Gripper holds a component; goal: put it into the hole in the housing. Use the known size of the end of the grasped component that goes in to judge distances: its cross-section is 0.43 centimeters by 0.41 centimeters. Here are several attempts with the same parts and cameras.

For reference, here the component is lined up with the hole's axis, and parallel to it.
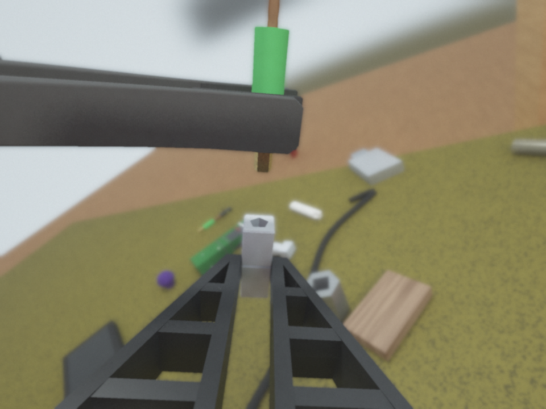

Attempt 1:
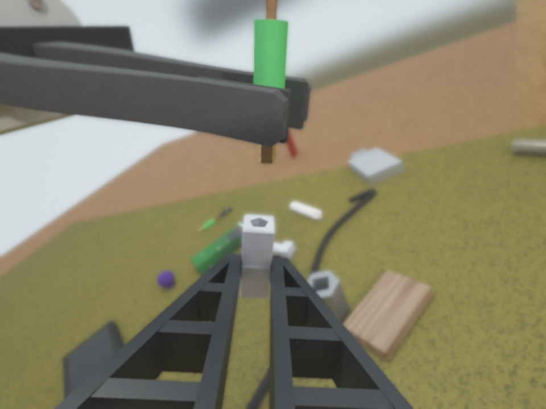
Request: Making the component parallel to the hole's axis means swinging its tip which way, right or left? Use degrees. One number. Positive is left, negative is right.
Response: +2.1

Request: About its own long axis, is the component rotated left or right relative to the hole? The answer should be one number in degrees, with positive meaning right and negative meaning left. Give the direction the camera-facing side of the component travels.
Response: -2.0

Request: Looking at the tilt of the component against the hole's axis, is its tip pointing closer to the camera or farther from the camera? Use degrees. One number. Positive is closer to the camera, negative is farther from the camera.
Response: 0.0
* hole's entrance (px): [259, 222]

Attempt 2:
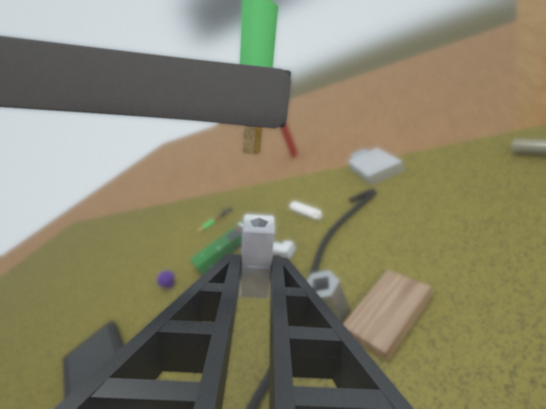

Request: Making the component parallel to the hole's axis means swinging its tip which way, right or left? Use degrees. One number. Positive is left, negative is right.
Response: -1.2

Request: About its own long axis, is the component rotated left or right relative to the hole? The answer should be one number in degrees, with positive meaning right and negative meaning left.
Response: -16.6

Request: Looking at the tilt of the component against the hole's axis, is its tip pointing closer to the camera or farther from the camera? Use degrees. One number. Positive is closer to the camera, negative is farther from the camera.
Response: +5.6
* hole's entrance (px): [259, 222]

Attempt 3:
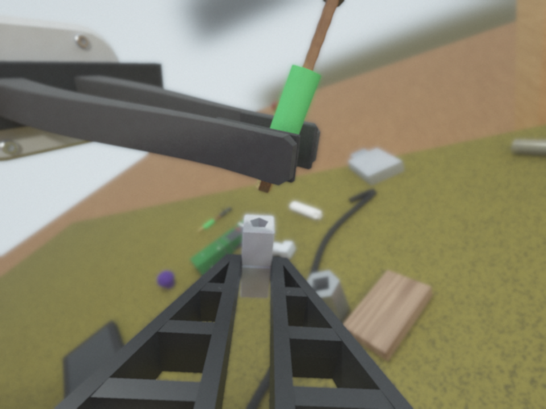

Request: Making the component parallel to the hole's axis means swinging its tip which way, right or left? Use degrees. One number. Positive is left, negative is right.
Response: -15.1

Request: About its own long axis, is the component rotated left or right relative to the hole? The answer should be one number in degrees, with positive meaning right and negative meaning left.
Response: -2.4

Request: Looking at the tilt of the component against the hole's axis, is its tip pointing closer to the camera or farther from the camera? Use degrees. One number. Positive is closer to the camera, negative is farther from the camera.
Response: +4.6
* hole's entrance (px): [259, 222]

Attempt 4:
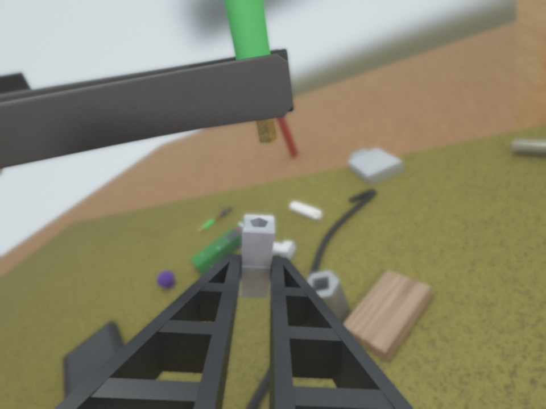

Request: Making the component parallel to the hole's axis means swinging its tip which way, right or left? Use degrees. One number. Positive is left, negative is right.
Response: +13.4

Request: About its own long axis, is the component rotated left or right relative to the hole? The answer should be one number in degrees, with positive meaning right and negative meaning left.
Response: -18.9

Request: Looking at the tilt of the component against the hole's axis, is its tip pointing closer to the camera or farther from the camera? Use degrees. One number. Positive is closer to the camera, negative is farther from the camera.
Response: -3.1
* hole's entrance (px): [259, 222]

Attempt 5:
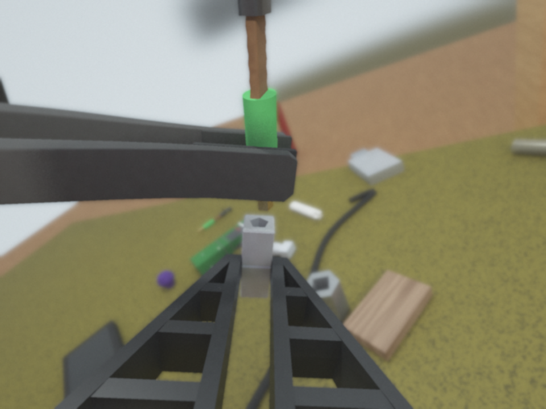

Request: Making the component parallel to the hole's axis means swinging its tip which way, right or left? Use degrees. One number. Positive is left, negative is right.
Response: +5.7

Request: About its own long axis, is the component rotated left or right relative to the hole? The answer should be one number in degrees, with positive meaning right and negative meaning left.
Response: -15.0

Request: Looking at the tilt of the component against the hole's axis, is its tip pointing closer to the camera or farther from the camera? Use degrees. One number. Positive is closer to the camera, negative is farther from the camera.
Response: -8.8
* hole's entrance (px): [259, 222]

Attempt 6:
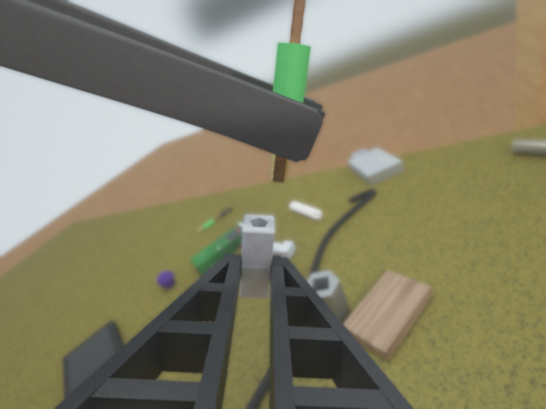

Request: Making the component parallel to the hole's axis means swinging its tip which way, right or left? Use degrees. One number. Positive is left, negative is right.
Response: -1.3

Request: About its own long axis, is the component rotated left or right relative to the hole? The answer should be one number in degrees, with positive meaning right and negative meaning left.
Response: -2.3

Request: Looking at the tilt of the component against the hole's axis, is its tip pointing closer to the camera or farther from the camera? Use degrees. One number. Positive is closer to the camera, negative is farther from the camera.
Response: +2.2
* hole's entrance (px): [259, 222]
